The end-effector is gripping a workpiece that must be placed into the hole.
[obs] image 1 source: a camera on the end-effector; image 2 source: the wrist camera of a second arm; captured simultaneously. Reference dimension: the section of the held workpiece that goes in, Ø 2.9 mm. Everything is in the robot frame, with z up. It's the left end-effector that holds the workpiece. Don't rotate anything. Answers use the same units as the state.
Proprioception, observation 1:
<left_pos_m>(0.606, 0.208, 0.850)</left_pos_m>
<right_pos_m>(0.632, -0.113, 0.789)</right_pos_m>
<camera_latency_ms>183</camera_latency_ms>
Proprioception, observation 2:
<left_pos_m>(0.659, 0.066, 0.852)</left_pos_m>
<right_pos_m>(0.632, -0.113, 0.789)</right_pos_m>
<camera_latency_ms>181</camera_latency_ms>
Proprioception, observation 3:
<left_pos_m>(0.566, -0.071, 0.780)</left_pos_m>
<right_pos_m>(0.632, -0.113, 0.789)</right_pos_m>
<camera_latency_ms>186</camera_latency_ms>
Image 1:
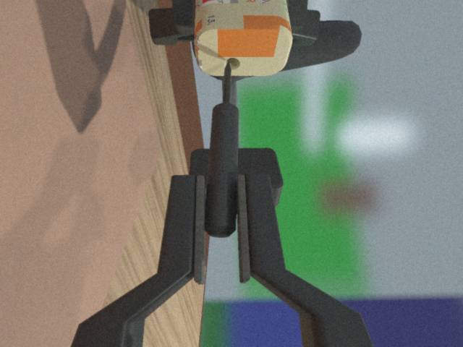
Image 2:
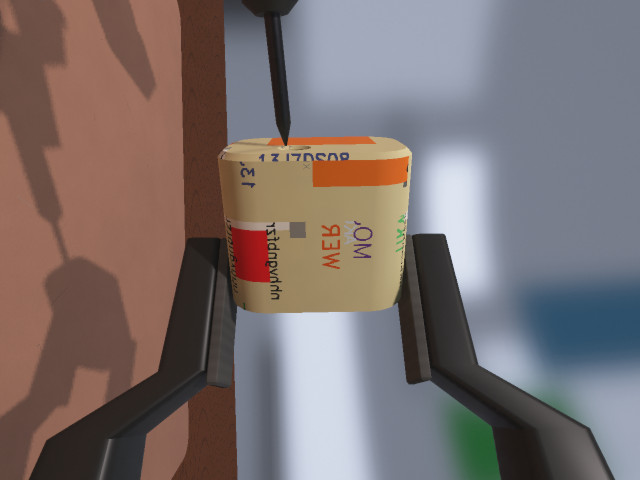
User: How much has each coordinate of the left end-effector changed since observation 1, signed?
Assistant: (-0.040, -0.279, -0.070)
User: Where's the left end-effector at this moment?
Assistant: (0.566, -0.071, 0.780)
